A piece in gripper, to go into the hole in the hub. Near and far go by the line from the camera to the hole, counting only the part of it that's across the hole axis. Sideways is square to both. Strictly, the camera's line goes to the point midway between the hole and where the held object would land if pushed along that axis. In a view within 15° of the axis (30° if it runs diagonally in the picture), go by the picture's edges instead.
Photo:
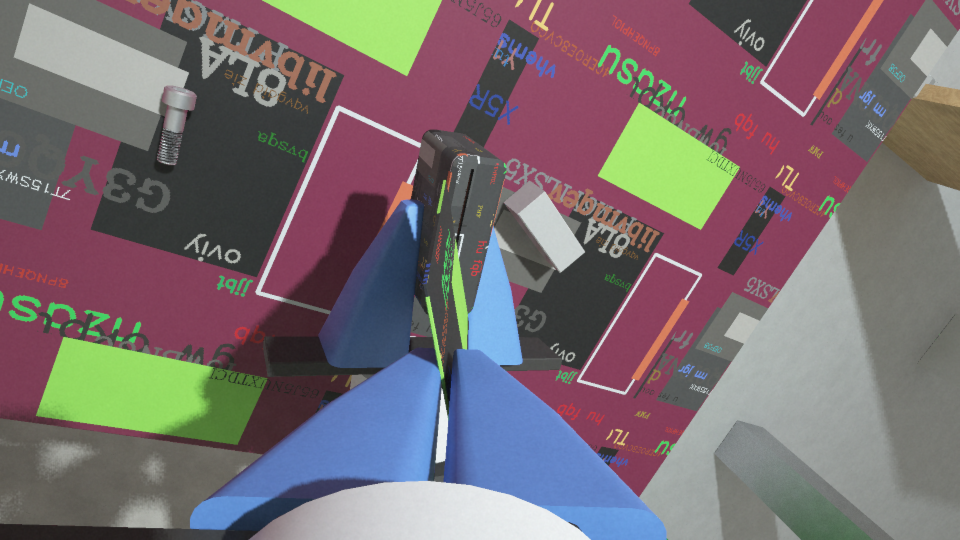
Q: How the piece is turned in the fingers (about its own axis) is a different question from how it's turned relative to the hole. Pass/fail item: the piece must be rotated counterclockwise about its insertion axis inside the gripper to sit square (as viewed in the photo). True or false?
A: False
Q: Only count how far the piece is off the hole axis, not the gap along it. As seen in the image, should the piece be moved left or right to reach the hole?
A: Right
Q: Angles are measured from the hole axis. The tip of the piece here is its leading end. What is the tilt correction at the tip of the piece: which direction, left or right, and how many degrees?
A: Left, 14°
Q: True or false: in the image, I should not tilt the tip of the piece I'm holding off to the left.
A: False
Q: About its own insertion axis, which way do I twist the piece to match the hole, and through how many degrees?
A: Clockwise, through 20 degrees.
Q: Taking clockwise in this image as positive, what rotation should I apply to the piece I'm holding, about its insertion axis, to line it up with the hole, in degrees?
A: +20°
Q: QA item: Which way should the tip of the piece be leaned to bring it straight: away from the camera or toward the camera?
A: The tip should be leaned 16° toward the camera.
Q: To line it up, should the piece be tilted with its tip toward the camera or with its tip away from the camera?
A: Tilt it 16° with its tip toward the camera.
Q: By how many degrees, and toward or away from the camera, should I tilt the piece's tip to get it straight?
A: 16 degrees, toward the camera.
